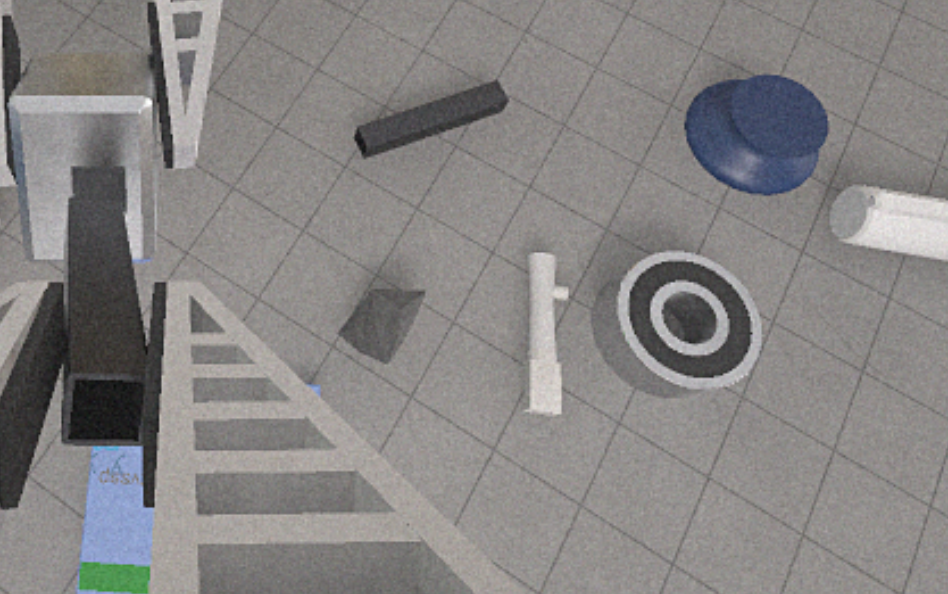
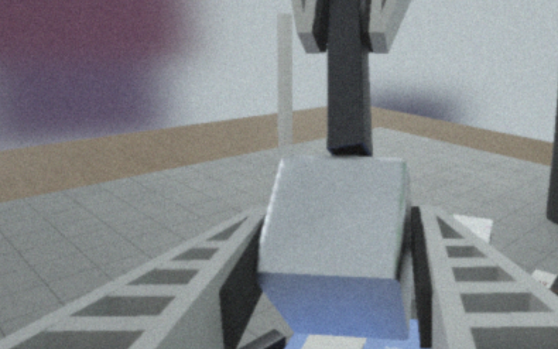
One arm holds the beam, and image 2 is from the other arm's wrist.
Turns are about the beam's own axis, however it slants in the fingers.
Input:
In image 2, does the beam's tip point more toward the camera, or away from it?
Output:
toward
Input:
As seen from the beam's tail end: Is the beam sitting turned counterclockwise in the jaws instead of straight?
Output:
no
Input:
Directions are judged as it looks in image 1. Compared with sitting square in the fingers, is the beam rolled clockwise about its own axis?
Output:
yes
